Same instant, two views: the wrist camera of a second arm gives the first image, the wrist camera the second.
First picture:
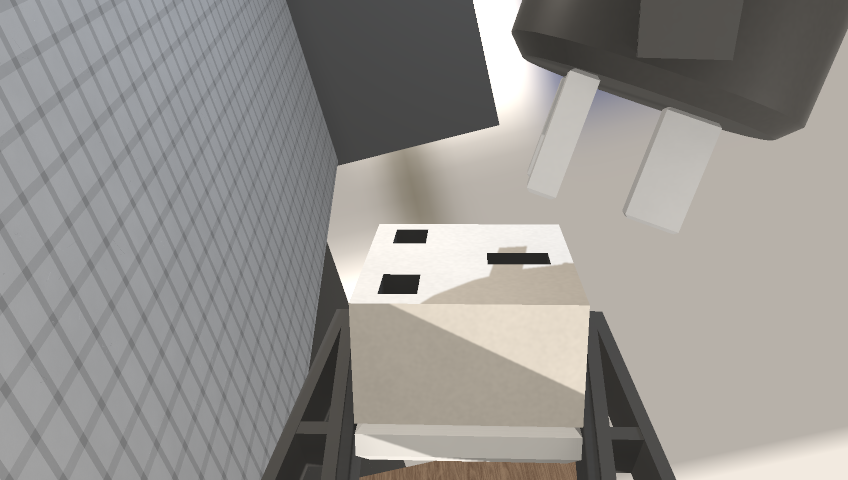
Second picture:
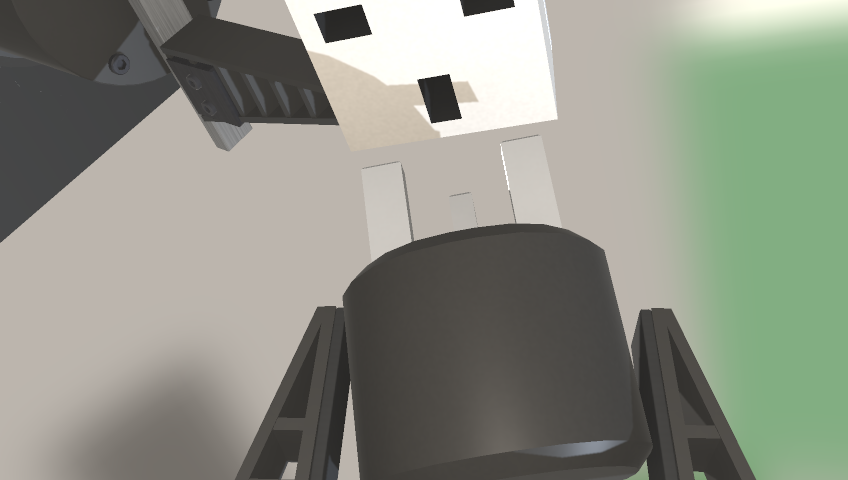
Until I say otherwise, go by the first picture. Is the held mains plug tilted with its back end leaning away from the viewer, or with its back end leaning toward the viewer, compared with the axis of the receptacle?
away
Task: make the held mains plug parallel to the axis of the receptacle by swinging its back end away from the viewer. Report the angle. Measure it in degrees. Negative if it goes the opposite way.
-8
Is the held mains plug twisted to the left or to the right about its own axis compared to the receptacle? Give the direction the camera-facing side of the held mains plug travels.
left
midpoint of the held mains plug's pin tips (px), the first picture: (599, 207)
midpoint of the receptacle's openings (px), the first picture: (468, 258)
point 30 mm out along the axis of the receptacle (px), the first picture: (469, 55)
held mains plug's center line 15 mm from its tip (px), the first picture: (638, 109)
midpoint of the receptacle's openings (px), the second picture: (428, 62)
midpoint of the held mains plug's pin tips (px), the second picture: (457, 183)
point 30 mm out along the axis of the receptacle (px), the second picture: (416, 199)
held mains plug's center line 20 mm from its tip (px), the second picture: (476, 294)
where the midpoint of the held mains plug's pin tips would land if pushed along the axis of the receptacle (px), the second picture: (458, 151)
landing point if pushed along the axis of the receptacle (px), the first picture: (596, 257)
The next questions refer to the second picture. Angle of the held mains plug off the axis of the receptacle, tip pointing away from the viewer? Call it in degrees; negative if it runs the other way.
-17
